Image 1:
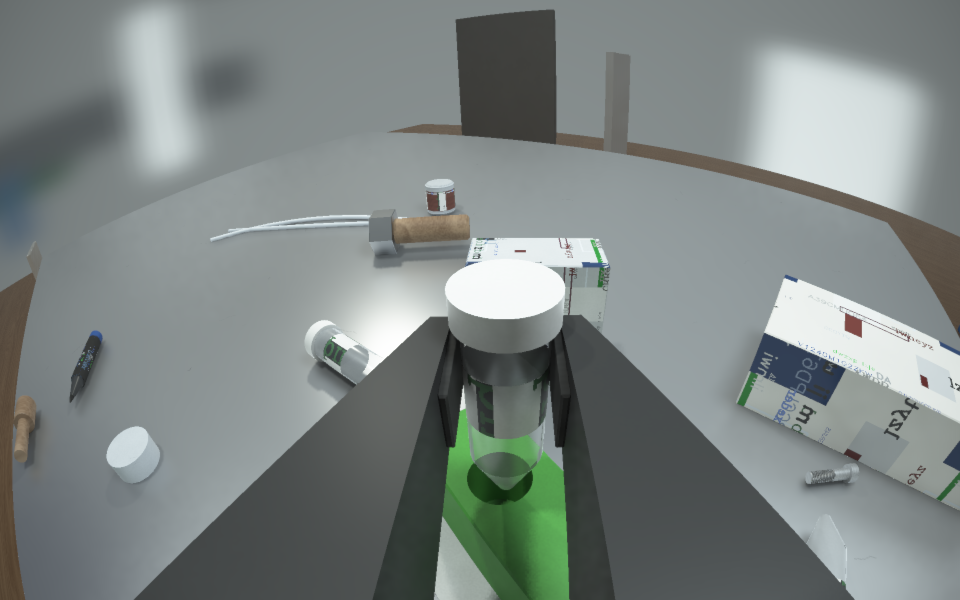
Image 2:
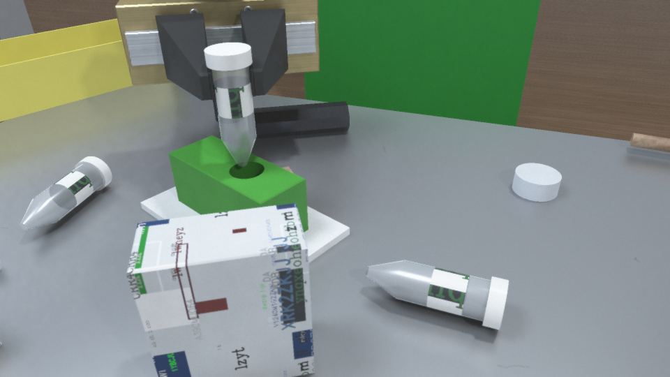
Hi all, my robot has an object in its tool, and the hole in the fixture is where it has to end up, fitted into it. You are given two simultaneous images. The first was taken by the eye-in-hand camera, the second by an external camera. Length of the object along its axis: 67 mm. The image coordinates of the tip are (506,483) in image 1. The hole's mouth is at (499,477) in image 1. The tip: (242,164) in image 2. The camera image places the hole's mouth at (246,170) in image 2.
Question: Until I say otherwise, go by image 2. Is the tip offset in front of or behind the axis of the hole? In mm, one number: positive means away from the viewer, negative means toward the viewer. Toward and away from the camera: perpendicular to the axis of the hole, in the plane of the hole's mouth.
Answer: +3

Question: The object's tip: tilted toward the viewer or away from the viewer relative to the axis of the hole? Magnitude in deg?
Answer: 0°

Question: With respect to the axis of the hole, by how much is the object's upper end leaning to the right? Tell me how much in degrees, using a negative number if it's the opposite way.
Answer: 0

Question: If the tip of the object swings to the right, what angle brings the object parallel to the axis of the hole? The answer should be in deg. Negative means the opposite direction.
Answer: 0

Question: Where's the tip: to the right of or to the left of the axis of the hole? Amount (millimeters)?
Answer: 2 mm left
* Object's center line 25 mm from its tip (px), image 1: (506,429)
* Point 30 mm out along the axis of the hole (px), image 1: (498,412)
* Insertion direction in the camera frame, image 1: [0.04, 0.85, 0.52]
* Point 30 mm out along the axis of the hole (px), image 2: (240,122)
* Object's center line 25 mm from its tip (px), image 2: (237,125)
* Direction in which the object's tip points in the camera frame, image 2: [0.01, 0.85, 0.53]
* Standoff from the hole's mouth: 2 mm
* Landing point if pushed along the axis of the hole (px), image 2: (242,167)
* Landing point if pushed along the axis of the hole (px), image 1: (506,486)

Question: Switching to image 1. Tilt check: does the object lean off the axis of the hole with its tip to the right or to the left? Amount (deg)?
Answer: 0°
